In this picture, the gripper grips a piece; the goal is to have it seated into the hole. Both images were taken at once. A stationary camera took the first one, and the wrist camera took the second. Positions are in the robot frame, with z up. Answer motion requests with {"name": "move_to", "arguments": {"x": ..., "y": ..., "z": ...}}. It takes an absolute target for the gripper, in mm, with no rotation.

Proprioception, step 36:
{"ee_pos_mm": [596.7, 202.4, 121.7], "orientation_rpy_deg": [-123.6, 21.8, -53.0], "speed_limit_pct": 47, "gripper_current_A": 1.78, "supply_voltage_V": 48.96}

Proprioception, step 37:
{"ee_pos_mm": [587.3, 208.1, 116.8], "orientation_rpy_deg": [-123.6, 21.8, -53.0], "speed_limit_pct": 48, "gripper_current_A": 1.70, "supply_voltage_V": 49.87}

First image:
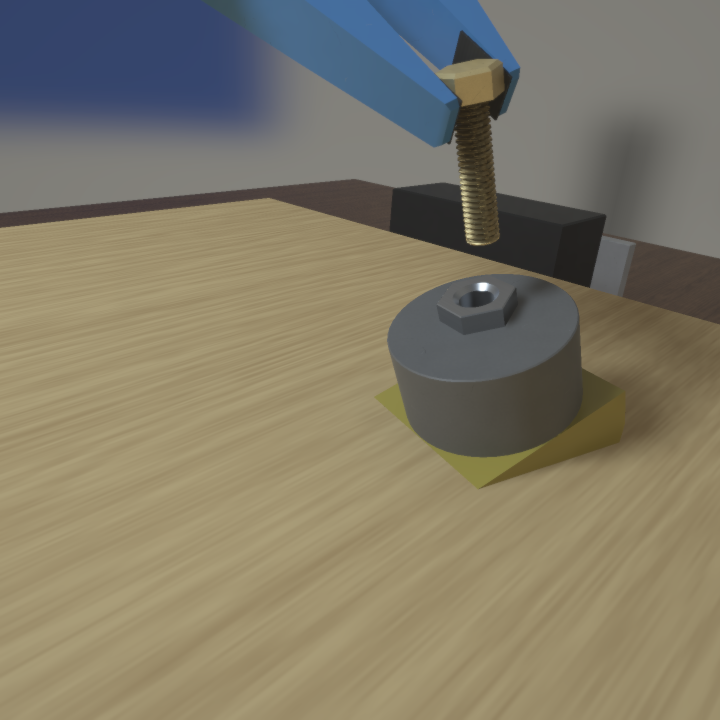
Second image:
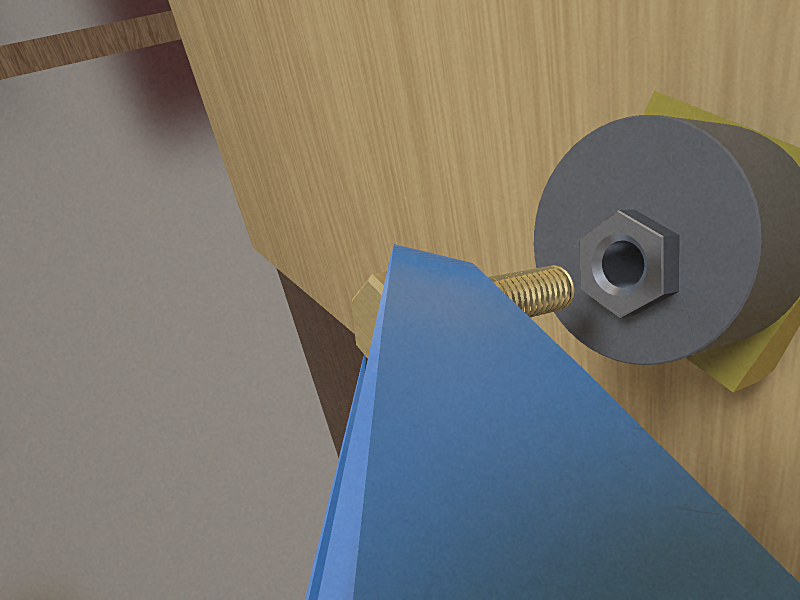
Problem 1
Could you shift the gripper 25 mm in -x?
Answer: {"name": "move_to", "arguments": {"x": 562.3, "y": 208.1, "z": 116.8}}

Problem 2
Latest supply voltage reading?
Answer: 49.87 V
